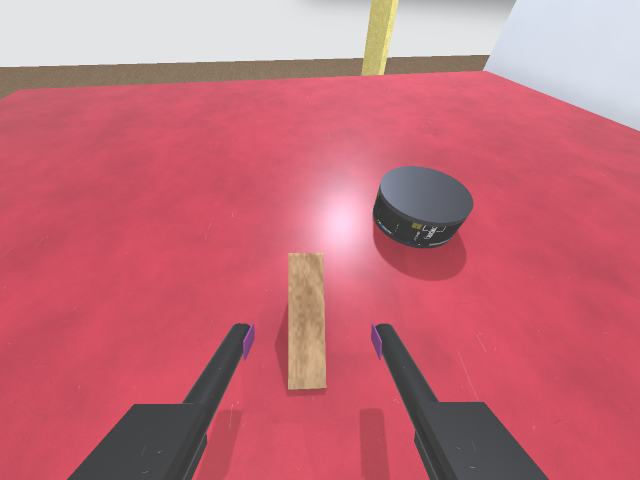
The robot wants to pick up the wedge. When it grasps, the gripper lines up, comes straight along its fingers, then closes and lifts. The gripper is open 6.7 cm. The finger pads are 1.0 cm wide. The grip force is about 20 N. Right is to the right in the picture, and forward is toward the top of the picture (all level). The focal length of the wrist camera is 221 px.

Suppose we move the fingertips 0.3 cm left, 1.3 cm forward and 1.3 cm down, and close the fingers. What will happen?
It's held firmly, and lifts cleanly.

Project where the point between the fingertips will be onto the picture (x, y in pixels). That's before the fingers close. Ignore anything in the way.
[308, 316]

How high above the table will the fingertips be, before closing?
2.0 cm
